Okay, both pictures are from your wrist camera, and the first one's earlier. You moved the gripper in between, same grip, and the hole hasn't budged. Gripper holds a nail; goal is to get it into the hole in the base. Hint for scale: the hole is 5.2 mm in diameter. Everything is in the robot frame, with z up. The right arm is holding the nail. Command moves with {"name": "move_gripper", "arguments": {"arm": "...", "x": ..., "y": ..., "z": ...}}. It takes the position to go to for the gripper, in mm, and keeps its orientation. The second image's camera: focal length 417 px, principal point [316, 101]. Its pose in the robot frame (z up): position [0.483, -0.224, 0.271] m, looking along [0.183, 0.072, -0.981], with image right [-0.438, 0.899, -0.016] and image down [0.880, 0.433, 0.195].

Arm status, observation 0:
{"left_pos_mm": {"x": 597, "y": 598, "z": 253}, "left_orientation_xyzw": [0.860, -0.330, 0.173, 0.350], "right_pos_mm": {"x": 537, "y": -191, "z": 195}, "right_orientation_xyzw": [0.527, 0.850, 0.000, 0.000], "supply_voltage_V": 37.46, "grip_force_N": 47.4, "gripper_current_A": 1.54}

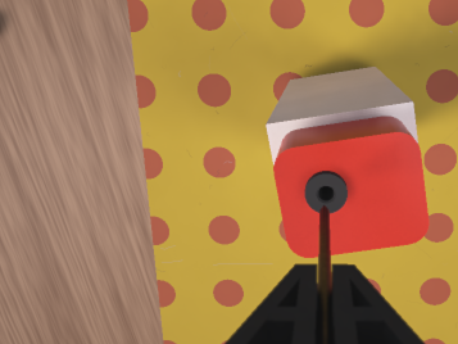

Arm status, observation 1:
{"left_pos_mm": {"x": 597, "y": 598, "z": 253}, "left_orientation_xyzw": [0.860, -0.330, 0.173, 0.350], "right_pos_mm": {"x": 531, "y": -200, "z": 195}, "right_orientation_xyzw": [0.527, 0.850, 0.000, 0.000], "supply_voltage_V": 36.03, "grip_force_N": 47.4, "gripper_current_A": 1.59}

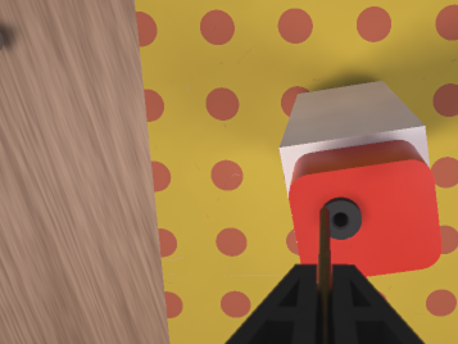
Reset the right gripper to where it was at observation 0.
{"name": "move_gripper", "arguments": {"arm": "right", "x": 537, "y": -191, "z": 195}}
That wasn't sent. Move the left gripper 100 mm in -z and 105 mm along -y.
{"name": "move_gripper", "arguments": {"arm": "left", "x": 597, "y": 493, "z": 153}}
